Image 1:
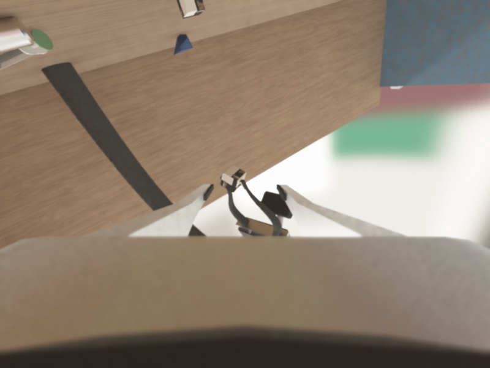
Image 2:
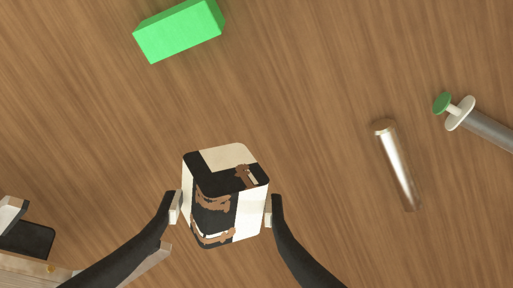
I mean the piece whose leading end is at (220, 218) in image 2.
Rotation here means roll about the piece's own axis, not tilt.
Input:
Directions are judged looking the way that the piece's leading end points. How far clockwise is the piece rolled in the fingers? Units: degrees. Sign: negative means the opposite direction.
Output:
-27
